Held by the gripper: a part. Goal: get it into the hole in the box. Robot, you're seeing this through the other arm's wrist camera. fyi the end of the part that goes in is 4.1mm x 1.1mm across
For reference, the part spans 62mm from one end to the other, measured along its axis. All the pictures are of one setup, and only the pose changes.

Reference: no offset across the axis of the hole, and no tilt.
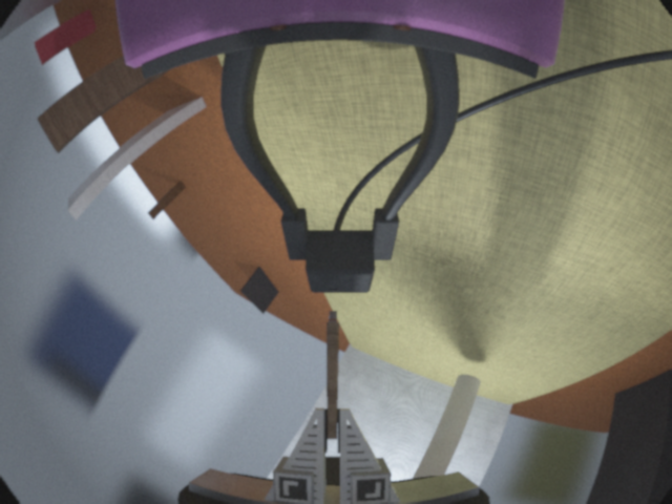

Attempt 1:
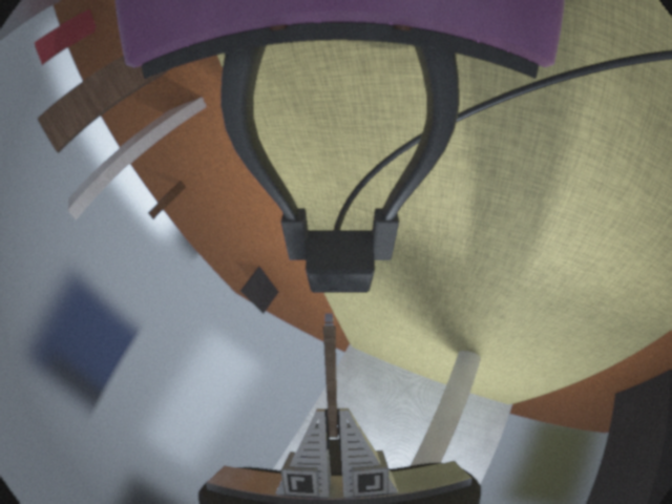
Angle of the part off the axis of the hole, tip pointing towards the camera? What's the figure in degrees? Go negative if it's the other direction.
7
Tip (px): x=328, y=313
